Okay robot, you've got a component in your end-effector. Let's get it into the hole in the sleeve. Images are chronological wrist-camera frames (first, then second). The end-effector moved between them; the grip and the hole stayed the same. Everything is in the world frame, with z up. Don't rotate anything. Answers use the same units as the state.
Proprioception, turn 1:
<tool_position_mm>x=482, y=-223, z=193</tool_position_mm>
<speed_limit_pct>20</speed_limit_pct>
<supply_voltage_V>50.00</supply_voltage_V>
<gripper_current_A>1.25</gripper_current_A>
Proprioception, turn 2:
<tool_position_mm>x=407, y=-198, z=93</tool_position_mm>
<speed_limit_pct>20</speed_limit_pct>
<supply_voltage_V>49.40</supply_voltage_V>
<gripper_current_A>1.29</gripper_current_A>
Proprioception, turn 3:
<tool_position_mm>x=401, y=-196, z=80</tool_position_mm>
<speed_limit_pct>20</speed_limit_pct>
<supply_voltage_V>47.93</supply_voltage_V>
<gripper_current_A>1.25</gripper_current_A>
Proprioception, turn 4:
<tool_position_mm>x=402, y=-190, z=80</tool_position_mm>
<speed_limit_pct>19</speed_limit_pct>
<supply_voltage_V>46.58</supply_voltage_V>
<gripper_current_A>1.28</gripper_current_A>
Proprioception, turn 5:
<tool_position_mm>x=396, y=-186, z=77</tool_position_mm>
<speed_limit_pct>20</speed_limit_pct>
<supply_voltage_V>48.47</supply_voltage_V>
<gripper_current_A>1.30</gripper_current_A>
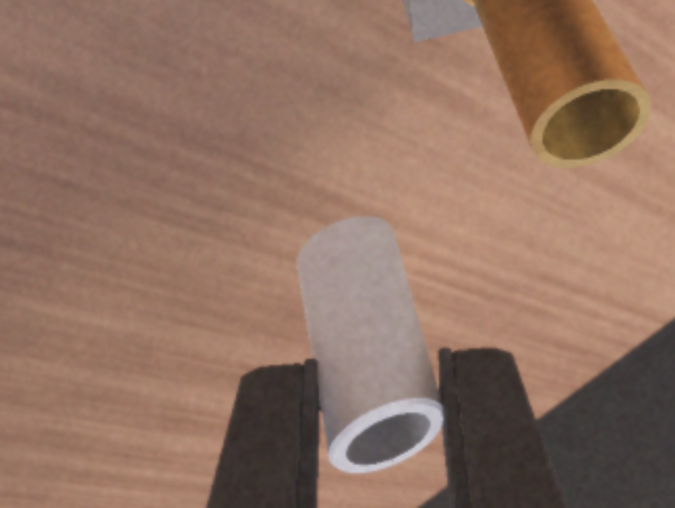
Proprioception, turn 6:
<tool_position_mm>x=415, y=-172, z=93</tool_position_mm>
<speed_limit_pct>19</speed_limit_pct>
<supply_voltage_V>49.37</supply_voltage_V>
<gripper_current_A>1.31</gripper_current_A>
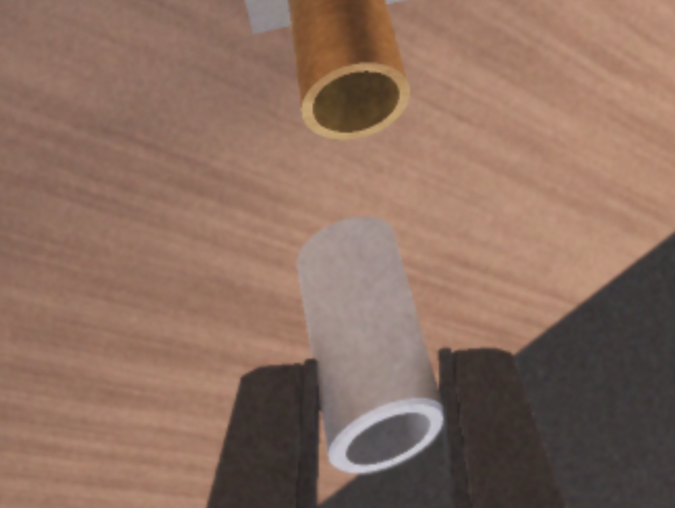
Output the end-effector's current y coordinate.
-172
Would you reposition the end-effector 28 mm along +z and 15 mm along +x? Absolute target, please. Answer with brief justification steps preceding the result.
Now at x=415, y=-172, z=93
Move by x=15, y=0, z=28
x: 415 + 15 = 430
y: -172 + 0 = -172
z: 93 + 28 = 121
Answer: x=430, y=-172, z=121
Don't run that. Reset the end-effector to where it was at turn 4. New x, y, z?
x=402, y=-190, z=80
